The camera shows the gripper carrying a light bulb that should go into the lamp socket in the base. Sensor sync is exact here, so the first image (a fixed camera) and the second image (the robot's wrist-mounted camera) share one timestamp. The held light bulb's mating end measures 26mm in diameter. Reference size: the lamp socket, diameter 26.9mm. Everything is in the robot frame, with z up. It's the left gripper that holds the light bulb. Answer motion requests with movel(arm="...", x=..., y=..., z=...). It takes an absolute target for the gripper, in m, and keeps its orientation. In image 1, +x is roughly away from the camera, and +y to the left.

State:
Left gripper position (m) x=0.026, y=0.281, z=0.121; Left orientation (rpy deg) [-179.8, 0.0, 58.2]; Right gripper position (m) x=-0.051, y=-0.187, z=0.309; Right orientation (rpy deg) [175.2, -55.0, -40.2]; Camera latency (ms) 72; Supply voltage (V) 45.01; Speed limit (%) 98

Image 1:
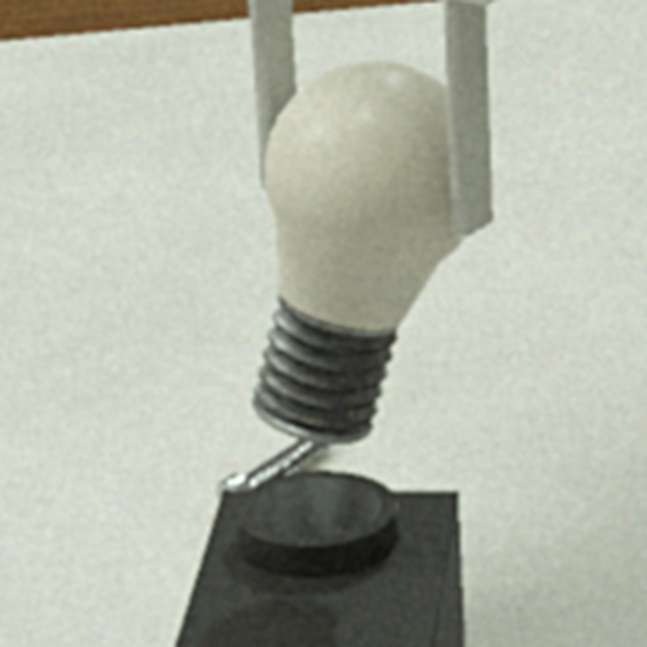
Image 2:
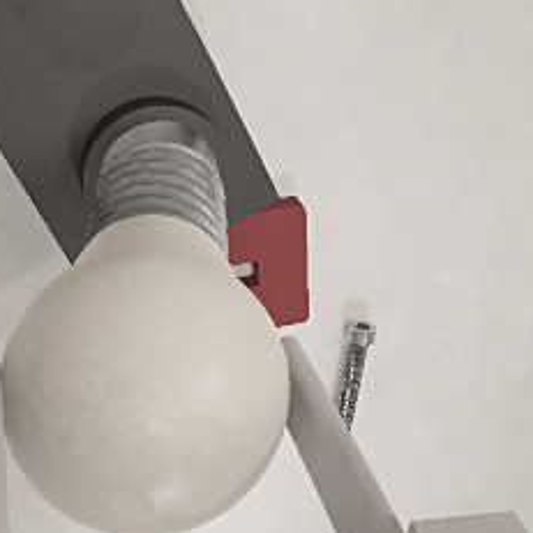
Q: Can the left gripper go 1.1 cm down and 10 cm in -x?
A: movel(arm="left", x=-0.074, y=0.281, z=0.110)
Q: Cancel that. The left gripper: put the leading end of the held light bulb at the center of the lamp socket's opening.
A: movel(arm="left", x=0.033, y=0.282, z=0.097)
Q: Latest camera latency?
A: 72 ms
